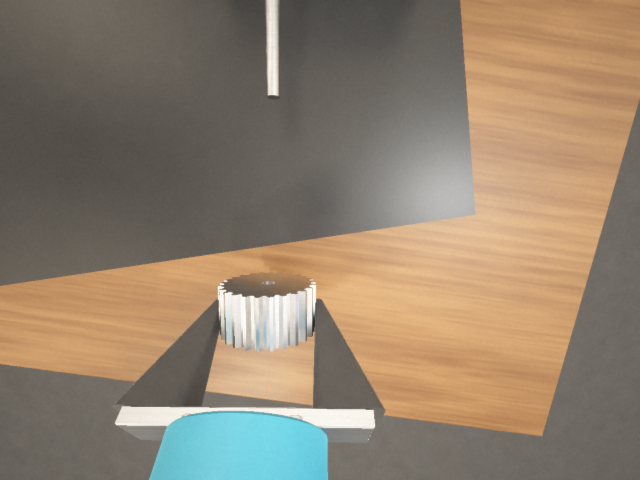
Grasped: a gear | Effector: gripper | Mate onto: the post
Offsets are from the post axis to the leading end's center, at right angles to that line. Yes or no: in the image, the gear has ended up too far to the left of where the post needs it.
Yes
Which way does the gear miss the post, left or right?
left
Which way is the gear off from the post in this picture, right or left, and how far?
Left, 3.3 mm
